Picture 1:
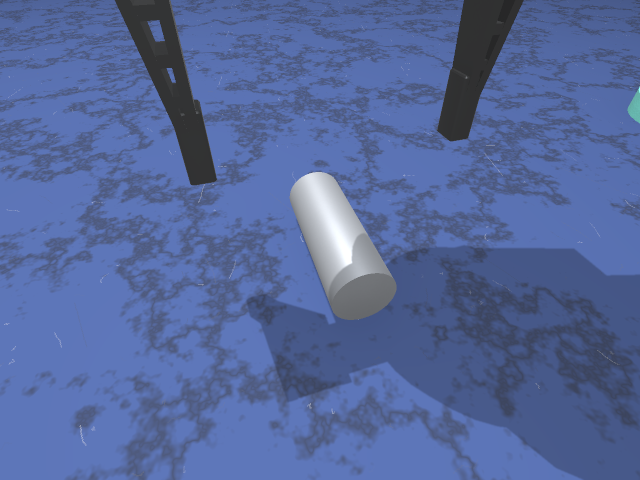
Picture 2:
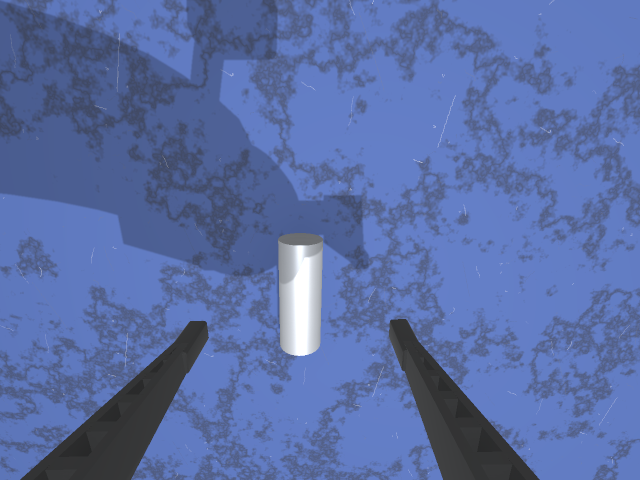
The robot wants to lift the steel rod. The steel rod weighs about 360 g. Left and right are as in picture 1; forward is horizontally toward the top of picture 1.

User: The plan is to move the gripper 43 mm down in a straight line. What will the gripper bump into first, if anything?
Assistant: Nothing
